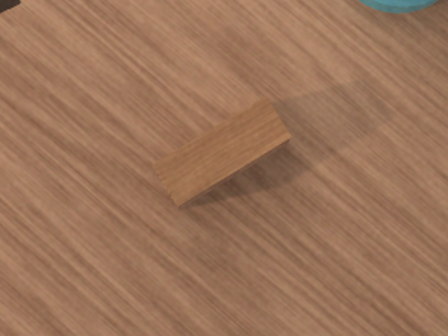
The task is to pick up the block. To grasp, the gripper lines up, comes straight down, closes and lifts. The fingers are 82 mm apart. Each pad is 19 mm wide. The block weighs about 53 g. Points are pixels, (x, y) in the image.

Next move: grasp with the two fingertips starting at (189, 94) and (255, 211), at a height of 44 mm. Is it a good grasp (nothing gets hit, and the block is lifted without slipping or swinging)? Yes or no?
No
